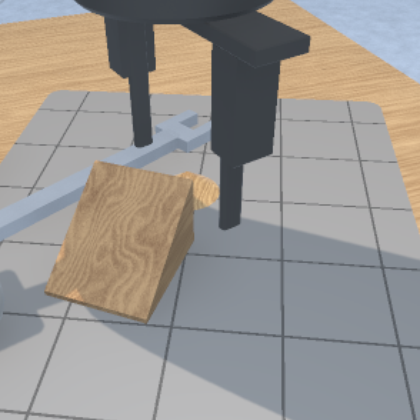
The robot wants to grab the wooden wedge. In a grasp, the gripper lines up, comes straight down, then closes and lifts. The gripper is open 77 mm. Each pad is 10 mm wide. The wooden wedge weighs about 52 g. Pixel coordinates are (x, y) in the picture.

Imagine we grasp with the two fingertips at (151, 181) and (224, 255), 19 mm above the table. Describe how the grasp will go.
It slips out as the fingers close.
